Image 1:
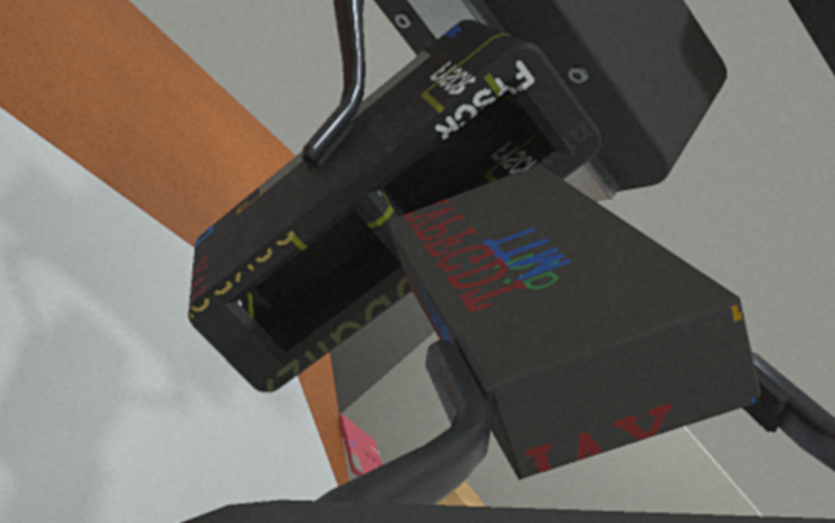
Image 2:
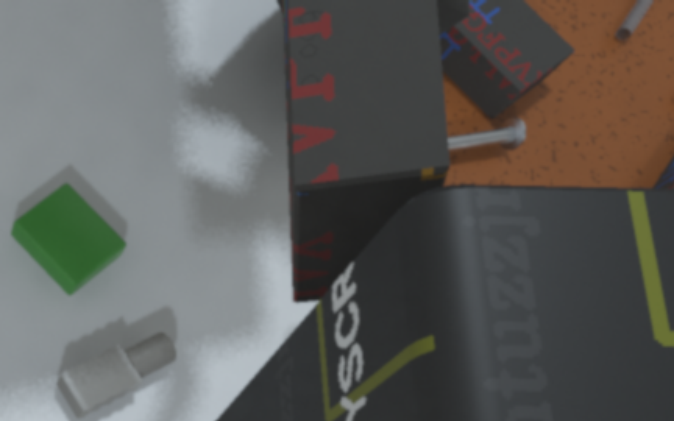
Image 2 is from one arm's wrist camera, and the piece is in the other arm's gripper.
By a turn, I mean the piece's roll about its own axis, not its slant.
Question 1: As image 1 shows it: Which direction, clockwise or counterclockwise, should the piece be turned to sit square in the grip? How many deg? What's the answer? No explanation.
clockwise, 24°
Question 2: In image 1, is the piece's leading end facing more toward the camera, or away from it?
away
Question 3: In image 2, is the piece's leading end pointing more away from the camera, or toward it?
toward
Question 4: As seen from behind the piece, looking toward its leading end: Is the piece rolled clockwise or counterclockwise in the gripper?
counterclockwise
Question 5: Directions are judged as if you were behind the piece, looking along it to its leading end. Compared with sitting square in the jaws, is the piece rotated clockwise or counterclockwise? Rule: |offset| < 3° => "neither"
counterclockwise
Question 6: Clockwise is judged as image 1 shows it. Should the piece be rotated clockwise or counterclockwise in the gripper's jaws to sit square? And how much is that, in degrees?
clockwise, 24°
